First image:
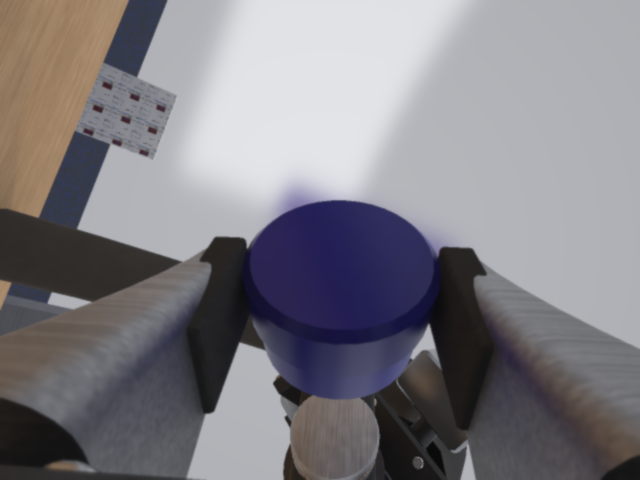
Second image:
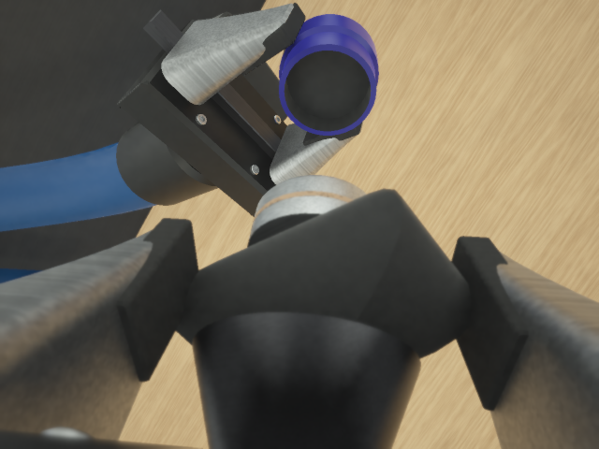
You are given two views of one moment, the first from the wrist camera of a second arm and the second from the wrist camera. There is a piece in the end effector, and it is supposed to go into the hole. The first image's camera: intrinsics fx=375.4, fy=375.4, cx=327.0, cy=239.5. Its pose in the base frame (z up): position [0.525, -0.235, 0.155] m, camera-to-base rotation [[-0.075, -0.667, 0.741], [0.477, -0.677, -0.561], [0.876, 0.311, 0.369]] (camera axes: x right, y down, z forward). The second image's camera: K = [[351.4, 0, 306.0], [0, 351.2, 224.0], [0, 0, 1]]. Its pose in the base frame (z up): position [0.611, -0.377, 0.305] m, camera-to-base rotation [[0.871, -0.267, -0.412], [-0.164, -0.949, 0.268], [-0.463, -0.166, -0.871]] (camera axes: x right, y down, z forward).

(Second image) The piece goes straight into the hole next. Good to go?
Yes. It's lined up and straight, so slide it straight in.

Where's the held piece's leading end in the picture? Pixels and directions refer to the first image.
(334, 430)

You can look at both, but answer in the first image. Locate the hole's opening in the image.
(338, 326)

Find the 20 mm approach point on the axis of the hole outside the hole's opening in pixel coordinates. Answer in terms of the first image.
(336, 369)

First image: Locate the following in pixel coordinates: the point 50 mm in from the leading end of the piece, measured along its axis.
(333, 478)

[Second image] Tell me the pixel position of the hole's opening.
(327, 94)

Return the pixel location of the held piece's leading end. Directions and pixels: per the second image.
(318, 219)

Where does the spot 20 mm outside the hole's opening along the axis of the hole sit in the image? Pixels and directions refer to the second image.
(324, 125)

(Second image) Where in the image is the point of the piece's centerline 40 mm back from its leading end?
(302, 385)

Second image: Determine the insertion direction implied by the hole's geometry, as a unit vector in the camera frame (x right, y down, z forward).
[0.08, -0.76, 0.65]

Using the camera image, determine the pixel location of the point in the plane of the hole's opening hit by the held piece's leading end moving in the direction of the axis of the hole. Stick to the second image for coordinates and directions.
(327, 94)

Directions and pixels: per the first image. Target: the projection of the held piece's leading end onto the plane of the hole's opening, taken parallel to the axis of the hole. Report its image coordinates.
(338, 326)
